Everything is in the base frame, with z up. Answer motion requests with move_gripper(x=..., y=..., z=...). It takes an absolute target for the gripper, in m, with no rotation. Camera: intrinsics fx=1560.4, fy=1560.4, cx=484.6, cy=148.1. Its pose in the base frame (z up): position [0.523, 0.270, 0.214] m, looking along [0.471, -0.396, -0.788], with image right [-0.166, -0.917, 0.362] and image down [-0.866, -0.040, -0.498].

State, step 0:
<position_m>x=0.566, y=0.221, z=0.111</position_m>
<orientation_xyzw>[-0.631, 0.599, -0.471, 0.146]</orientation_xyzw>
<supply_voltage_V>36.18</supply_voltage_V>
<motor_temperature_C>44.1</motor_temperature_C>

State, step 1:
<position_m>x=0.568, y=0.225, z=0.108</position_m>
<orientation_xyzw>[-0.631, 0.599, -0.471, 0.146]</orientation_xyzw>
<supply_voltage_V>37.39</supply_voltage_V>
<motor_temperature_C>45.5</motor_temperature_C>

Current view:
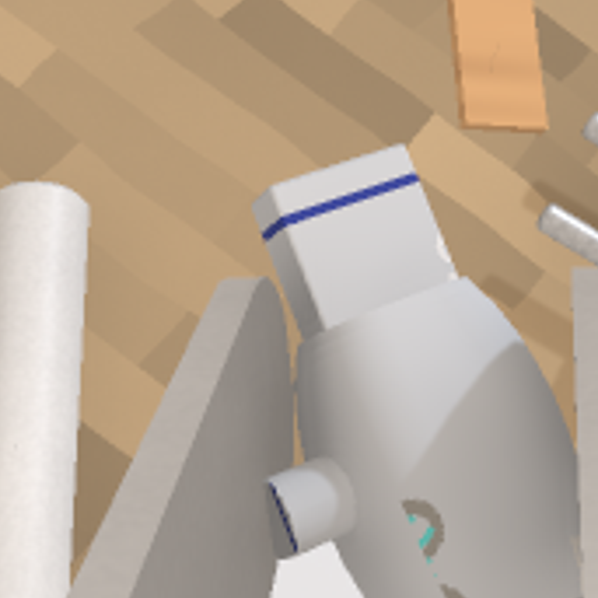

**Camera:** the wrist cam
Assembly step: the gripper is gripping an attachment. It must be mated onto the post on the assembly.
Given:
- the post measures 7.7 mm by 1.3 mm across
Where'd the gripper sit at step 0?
x=0.566, y=0.221, z=0.111

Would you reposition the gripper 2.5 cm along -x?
move_gripper(x=0.543, y=0.225, z=0.108)

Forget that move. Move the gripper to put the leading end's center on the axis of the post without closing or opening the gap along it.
move_gripper(x=0.568, y=0.208, z=0.105)
